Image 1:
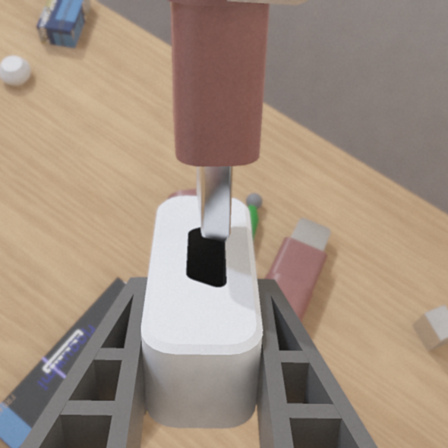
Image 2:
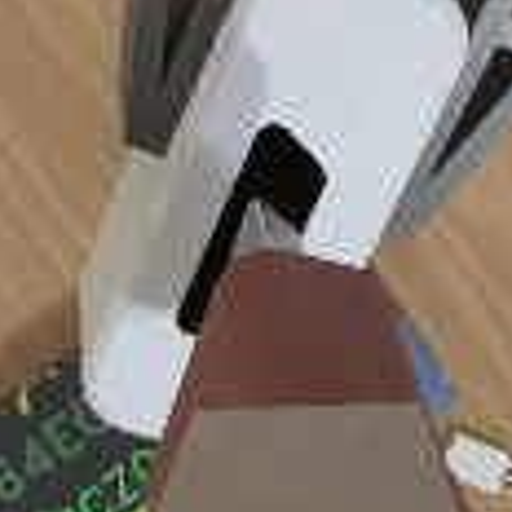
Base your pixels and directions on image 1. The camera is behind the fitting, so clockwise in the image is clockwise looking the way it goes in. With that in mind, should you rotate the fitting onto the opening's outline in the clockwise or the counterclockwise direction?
Rotate it in the clockwise direction.
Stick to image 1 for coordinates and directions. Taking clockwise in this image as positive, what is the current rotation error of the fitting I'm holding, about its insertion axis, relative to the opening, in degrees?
-4°
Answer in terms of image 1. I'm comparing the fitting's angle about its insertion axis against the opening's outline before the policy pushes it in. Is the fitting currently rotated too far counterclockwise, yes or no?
Yes.
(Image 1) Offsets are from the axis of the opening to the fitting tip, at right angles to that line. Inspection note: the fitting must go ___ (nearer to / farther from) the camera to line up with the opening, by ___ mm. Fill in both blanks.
Nearer to, 2 mm
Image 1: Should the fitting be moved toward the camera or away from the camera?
toward the camera
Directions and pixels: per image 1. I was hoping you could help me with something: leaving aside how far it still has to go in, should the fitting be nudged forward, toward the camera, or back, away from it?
forward
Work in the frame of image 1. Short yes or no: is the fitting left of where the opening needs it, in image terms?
No
